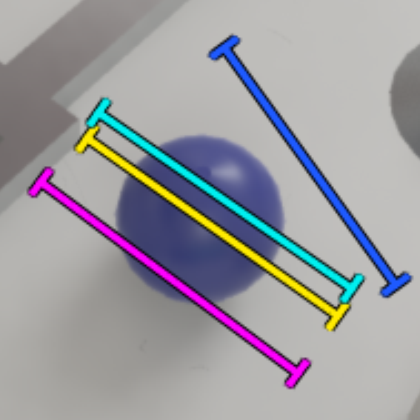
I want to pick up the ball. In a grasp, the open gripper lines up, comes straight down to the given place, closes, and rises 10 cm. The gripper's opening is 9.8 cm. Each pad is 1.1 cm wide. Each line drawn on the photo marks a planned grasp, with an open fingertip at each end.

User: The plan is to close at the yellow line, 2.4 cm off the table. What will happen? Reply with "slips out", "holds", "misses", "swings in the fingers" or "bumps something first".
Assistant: holds
